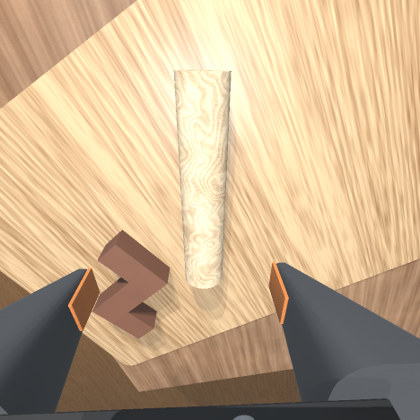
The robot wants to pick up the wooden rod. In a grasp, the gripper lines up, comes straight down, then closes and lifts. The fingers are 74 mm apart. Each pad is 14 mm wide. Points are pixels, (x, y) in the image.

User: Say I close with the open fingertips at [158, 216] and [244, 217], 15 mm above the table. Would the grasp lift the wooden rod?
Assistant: Yes
